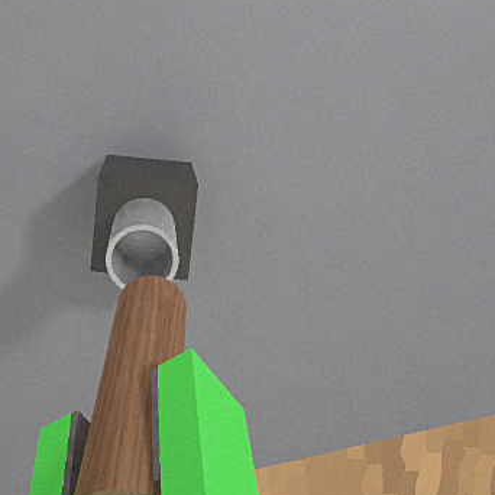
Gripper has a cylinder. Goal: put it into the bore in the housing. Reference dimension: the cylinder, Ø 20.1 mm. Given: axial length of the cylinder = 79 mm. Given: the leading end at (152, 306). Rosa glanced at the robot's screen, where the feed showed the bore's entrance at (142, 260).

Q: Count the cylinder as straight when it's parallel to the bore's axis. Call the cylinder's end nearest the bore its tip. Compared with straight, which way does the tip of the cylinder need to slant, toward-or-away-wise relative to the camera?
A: Away from the camera
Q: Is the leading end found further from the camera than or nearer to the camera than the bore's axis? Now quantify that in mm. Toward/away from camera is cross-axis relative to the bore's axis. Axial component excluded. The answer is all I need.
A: 4.5 mm further
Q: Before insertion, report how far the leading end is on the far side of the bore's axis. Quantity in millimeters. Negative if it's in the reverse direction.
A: +4.5
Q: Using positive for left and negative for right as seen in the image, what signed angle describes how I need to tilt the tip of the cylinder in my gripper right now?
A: 4°
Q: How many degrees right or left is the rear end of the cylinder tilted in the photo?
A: 4° left.
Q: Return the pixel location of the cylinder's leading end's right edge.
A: (186, 308)
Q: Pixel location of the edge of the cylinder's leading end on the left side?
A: (117, 304)
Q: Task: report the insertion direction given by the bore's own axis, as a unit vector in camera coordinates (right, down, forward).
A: [0.02, -0.14, 0.99]
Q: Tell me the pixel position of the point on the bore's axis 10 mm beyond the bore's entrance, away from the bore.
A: (141, 269)
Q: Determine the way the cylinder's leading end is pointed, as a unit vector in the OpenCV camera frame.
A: [0.09, -0.30, 0.95]
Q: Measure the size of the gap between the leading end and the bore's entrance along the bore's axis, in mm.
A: 29.1
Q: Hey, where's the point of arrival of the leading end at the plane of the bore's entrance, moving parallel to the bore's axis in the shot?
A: (152, 273)
